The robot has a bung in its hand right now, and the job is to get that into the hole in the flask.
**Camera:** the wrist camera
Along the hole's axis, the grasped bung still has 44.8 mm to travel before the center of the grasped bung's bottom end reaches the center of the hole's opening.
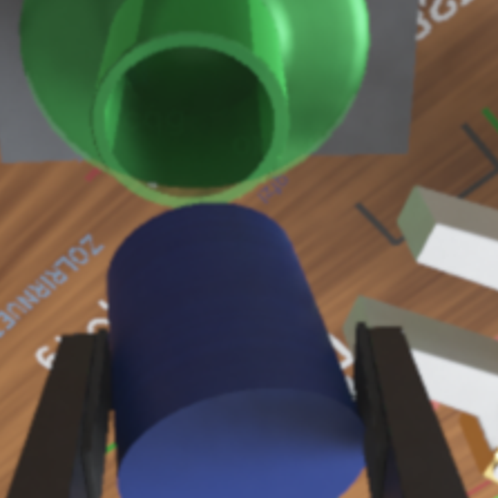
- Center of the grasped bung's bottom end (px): [201, 275]
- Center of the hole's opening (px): [189, 124]
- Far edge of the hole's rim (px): [187, 197]
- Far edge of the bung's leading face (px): [196, 339]
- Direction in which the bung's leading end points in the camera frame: [-0.18, -0.74, 0.65]
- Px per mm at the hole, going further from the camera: 5.0
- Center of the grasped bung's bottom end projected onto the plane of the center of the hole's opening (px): [204, 135]
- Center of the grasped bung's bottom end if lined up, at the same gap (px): [183, 262]
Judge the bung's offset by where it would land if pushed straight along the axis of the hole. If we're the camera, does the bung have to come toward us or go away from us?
toward us
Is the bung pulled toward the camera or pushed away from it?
pushed
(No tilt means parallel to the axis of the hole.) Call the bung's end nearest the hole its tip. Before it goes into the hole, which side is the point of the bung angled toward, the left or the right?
It's angled toward the left.
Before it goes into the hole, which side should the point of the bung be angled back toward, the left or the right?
It should be angled back toward the right.
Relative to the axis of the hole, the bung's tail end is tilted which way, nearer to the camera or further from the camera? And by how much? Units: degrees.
10° further
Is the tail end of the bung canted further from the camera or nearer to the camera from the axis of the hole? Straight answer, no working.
Further
